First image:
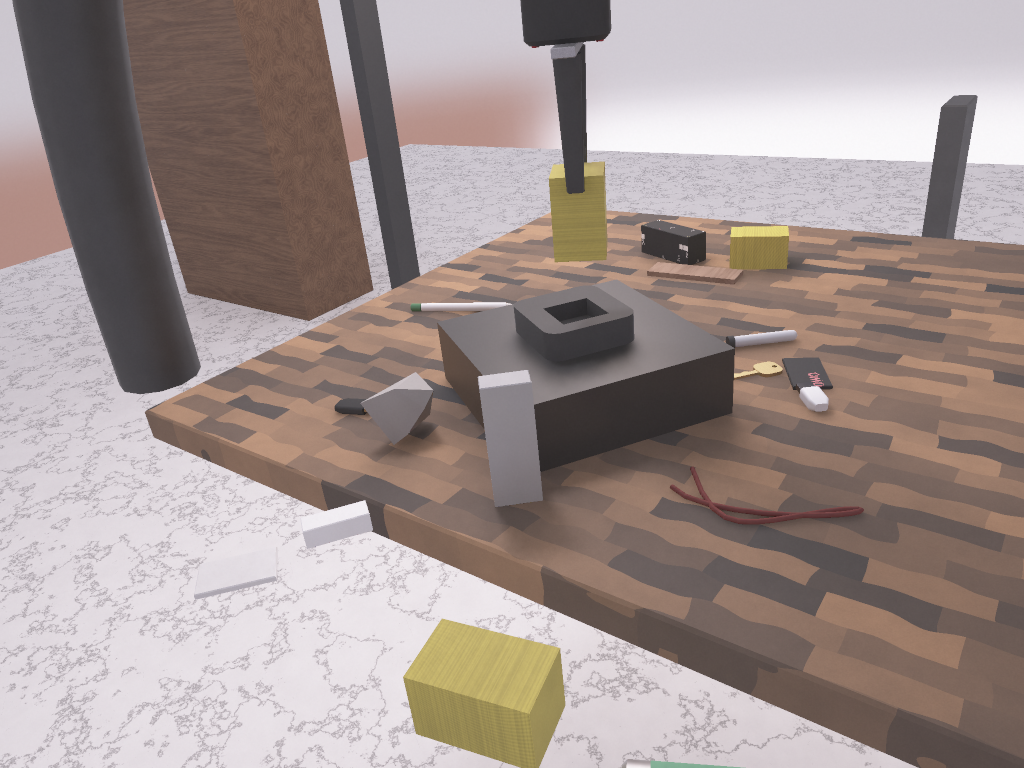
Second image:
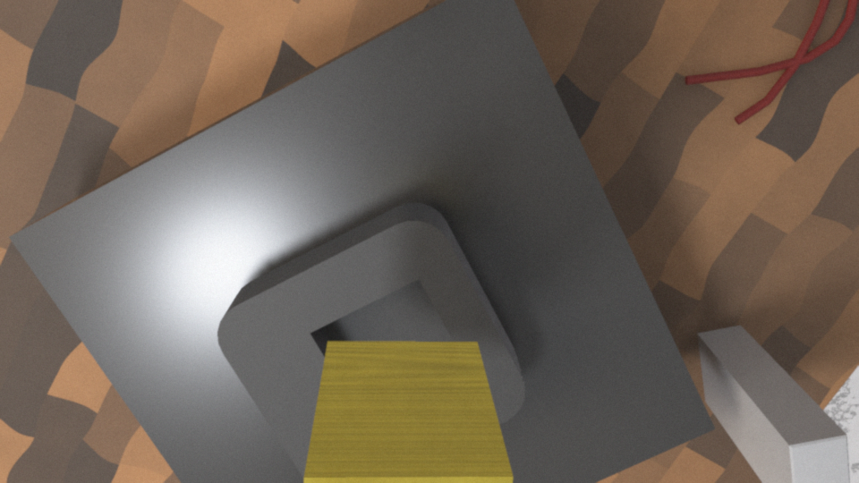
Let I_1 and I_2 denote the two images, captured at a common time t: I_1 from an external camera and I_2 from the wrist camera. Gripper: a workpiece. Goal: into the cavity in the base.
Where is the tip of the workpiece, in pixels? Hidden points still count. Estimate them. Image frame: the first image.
(581, 252)
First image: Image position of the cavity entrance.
(575, 310)
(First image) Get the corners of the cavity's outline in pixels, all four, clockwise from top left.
(542, 308), (586, 298), (609, 313), (563, 324)
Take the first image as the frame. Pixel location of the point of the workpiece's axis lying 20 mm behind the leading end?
(580, 225)
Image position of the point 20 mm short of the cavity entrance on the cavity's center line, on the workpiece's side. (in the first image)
(573, 285)
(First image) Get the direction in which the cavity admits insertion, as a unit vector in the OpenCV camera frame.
[0.10, 0.88, 0.46]
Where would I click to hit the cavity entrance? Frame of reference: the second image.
(393, 356)
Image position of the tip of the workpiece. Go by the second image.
(401, 408)
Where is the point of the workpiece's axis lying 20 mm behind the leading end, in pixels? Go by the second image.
(403, 451)
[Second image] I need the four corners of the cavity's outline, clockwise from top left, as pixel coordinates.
(309, 333), (418, 279), (474, 379), (368, 429)
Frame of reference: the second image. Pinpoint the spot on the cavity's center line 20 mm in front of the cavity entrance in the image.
(390, 386)
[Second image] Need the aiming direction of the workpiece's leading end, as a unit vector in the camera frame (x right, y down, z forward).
[-0.05, -0.28, 0.96]
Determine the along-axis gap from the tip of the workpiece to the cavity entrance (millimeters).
46.8
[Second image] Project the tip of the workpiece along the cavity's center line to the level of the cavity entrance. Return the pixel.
(404, 334)
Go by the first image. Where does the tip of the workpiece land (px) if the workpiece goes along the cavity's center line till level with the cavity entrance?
(585, 312)
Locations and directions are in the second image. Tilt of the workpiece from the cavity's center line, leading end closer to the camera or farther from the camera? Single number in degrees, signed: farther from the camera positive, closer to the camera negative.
1
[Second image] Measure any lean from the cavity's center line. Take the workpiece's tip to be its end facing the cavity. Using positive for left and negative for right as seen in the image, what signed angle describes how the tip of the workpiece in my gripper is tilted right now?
2°
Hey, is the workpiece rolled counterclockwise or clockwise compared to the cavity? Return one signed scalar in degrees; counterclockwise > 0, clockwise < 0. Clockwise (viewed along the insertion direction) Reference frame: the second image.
-29
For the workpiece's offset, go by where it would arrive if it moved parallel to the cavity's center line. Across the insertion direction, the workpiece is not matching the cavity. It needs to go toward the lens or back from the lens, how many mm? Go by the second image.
Back from the lens, 7.7 mm.
